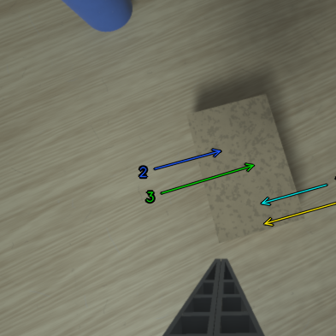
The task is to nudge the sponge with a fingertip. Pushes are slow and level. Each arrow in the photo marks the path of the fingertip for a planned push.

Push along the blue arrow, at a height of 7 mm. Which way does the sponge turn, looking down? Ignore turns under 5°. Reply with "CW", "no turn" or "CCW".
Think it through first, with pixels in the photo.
The push goes from (154, 168) to (220, 151).
In the photo, it goes mostly right.
The center of mass is at (243, 167).
The push's line passes above the center of mass.
Pushing right, above the center of mass, turns it clockwise.
Answer: CW
